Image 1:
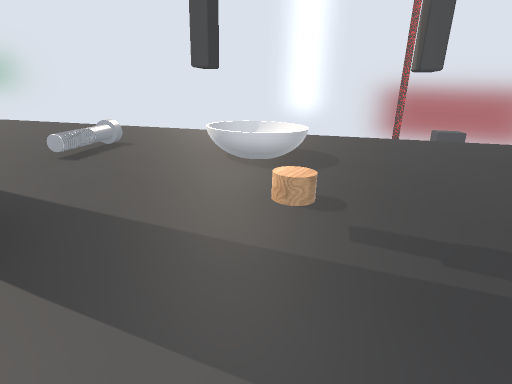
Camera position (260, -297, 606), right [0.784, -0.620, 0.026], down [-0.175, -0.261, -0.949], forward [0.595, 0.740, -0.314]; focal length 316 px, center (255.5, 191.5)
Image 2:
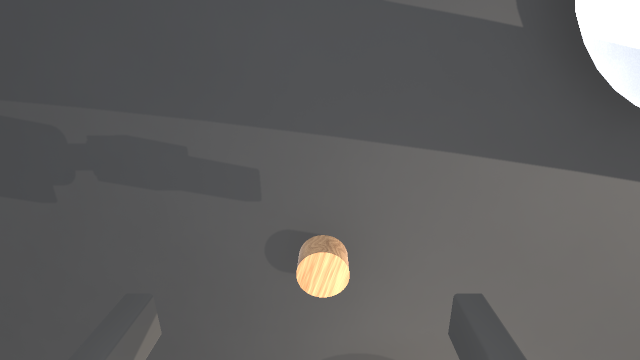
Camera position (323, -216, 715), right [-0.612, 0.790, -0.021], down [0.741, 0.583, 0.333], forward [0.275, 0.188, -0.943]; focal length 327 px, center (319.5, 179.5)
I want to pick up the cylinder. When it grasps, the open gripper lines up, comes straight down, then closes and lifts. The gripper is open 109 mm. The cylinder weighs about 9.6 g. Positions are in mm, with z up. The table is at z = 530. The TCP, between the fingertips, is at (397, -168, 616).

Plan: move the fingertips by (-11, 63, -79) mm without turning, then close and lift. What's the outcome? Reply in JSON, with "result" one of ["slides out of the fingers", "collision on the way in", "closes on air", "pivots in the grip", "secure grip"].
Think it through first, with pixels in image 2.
Open fingertips: (316, 263) and (490, 262)
Their height above the table: 7 mm
Way in: a finger hits the cylinder at (312, 288).
Answer: {"result": "collision on the way in"}
